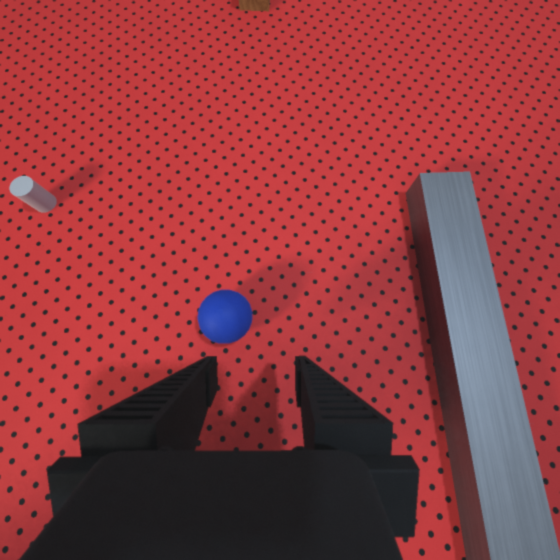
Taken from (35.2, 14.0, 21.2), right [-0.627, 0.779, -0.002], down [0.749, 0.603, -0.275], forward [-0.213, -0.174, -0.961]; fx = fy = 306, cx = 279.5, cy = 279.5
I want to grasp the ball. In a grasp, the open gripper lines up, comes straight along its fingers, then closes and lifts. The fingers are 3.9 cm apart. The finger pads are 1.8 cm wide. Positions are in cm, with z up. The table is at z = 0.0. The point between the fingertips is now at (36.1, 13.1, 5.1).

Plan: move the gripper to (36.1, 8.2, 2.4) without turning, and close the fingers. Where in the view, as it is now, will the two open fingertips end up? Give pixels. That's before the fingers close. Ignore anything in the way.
(166, 318) and (229, 318)

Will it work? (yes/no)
no

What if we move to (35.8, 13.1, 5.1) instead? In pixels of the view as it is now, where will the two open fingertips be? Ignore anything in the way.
(222, 366) and (299, 365)

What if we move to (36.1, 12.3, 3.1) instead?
(213, 361) and (281, 361)

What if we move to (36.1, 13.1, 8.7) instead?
(199, 373) and (299, 373)

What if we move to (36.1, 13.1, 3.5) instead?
(223, 370) and (293, 370)

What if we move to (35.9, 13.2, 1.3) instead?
(232, 368) and (295, 368)

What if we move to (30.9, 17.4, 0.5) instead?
(332, 349) and (391, 349)

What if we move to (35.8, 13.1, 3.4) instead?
(227, 367) and (297, 366)
